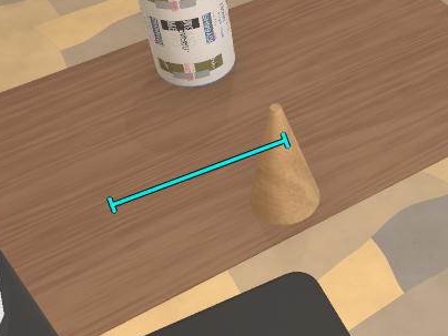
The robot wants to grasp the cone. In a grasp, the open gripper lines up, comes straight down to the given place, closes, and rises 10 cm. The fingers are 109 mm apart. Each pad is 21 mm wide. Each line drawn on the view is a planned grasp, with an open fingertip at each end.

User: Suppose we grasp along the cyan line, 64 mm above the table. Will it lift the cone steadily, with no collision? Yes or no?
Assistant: No
